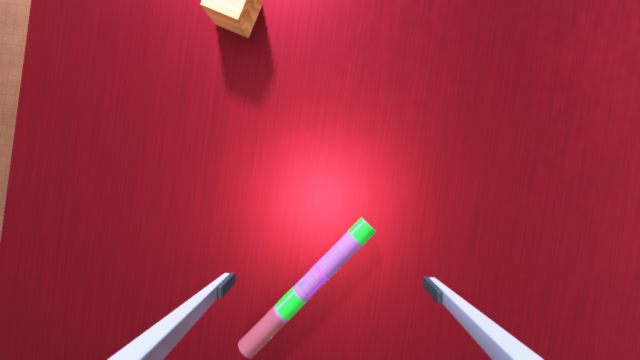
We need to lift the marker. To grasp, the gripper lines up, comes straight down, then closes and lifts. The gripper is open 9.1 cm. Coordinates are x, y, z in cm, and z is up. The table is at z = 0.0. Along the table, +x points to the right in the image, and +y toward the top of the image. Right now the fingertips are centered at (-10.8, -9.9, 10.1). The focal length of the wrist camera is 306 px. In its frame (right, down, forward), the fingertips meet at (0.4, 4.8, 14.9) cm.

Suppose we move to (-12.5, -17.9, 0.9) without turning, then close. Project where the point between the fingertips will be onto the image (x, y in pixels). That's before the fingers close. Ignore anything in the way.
(306, 340)

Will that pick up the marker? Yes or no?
No

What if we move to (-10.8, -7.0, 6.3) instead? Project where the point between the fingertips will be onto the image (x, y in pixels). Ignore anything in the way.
(328, 211)

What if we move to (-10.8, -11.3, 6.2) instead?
(328, 281)

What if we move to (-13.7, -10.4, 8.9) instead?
(274, 281)

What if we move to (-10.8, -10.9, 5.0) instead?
(328, 268)

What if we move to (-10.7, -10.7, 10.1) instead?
(330, 296)

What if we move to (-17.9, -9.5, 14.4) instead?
(127, 307)

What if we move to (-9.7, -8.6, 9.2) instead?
(349, 248)

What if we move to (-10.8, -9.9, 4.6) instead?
(328, 252)
